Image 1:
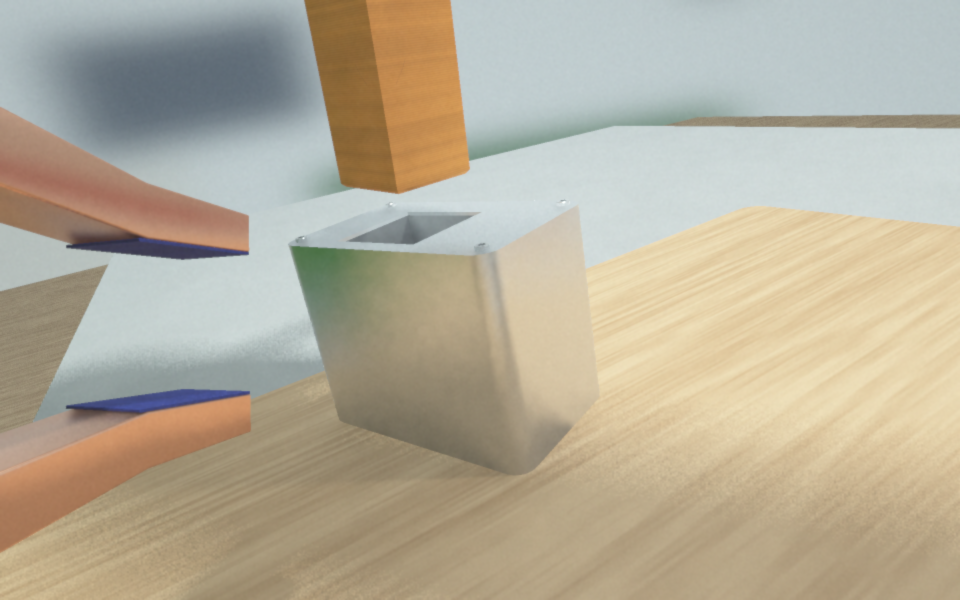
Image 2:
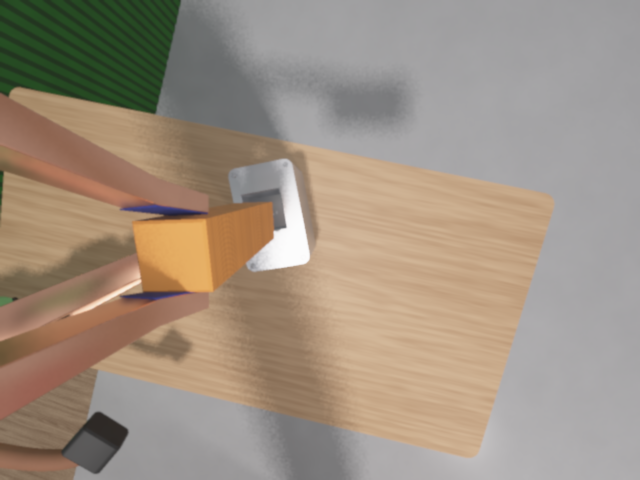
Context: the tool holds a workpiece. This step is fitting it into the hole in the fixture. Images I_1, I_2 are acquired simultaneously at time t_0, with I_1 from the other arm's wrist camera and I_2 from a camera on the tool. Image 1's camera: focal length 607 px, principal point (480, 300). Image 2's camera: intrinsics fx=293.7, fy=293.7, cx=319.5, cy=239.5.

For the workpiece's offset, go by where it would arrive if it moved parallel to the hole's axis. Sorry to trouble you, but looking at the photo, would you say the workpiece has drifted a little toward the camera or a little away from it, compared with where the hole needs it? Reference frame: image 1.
toward
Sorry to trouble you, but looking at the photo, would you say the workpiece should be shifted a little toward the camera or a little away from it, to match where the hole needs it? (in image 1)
away
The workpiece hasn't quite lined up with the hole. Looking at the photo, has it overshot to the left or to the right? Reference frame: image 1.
It has overshot to the right.
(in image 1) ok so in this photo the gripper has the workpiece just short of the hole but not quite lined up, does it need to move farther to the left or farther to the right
farther to the left
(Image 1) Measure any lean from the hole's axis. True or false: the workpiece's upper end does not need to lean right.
true
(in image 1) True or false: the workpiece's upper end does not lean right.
false
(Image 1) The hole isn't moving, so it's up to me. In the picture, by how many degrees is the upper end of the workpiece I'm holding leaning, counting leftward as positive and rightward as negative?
-3°
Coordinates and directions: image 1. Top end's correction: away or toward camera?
away
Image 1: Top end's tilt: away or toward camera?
toward
